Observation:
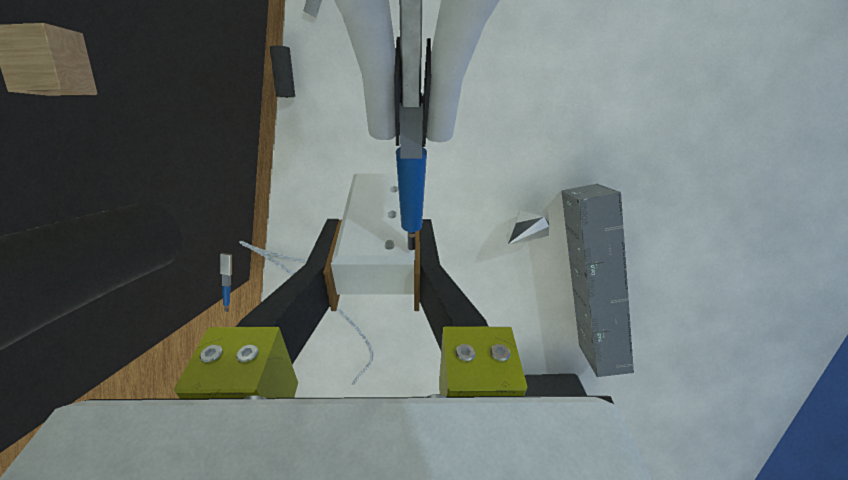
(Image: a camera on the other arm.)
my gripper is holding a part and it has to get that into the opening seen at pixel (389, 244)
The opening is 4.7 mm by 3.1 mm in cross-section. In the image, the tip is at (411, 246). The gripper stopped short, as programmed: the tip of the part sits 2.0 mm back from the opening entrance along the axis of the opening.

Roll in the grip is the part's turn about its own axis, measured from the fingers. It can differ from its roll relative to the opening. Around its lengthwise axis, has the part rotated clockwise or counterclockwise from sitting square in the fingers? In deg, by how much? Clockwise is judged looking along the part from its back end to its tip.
Can't tell exactly from this view: probably between 23° clockwise and 5° counterclockwise. A closer look or another angle would help.
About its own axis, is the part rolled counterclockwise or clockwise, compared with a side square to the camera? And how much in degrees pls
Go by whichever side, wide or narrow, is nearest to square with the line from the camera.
Hard to tell from this view: probably between 10° clockwise and 18° counterclockwise. I'd look again from closer, or from another side.
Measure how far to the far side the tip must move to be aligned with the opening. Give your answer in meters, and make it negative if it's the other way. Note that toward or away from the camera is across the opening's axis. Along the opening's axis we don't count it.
0.003
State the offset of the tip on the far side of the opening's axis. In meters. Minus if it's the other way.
-0.003
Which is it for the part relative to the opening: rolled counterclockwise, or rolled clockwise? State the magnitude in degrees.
Can't tell exactly from this view: probably between 17° clockwise and 11° counterclockwise. A closer look or another angle would help.
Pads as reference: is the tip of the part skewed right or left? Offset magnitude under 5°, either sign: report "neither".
neither
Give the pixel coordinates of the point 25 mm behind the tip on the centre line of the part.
(411, 176)
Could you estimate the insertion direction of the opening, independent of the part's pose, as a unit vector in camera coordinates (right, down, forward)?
[-0.02, 0.76, 0.65]
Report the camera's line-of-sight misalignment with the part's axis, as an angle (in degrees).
48
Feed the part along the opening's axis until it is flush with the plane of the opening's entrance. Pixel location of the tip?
(411, 250)
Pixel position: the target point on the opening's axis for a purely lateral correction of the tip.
(389, 239)
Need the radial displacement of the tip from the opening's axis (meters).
0.008
